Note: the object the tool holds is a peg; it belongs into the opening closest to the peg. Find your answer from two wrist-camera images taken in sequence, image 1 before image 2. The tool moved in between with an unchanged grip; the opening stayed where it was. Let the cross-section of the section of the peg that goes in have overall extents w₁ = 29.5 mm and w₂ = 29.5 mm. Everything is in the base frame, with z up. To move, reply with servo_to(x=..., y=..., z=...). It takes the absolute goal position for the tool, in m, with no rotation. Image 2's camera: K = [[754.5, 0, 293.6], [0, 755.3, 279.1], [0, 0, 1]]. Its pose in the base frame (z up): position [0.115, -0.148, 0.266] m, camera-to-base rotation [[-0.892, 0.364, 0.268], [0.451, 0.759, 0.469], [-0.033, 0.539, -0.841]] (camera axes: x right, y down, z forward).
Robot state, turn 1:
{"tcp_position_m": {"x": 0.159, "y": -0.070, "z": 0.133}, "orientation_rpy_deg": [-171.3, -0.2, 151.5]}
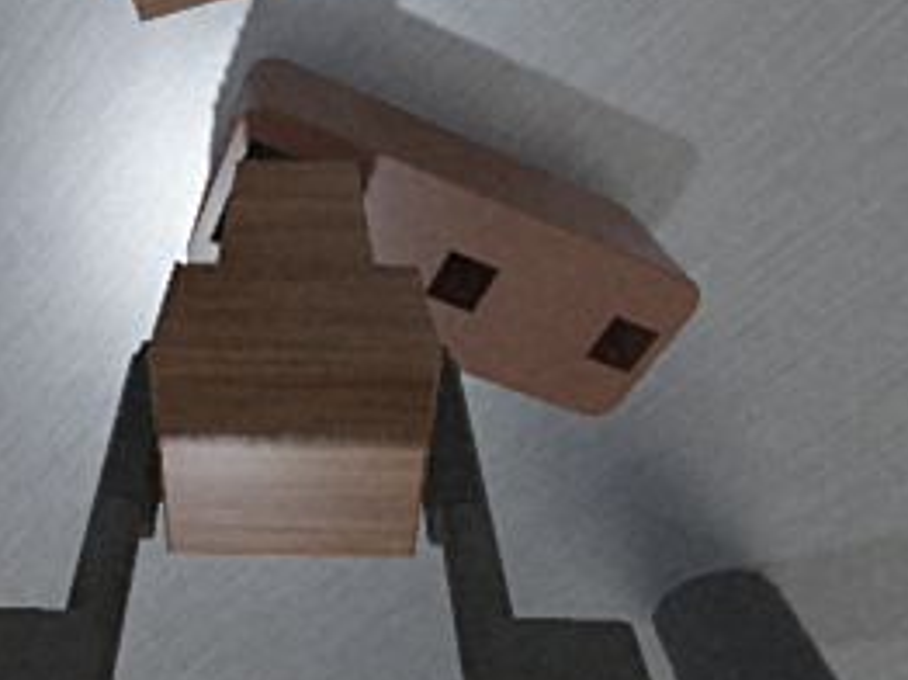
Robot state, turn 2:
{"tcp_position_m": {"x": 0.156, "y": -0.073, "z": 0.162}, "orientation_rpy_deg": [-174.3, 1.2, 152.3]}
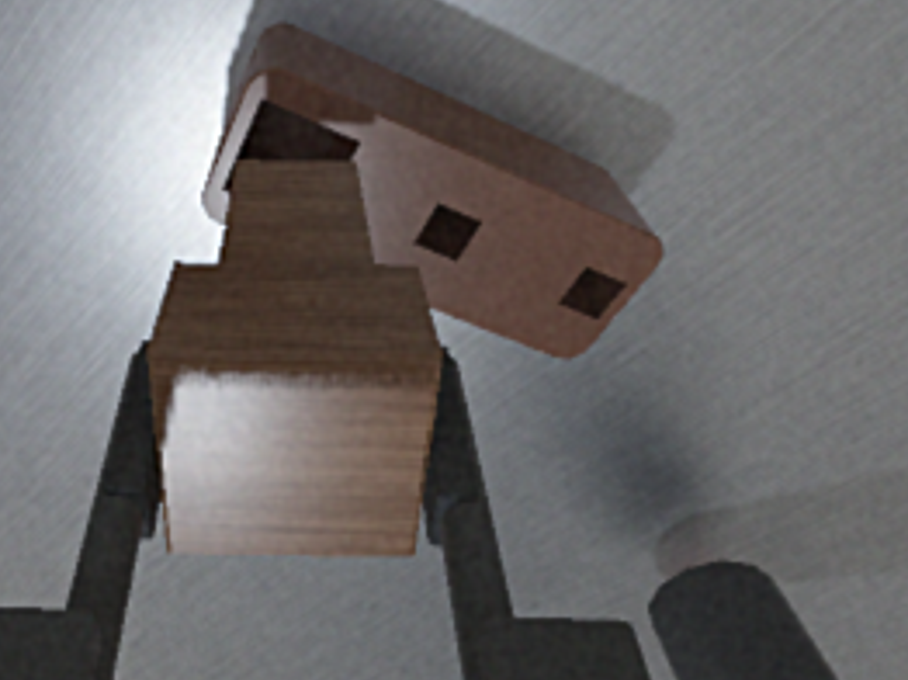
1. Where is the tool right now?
{"x": 0.156, "y": -0.073, "z": 0.162}
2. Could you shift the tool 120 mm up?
servo_to(x=0.156, y=-0.073, z=0.282)
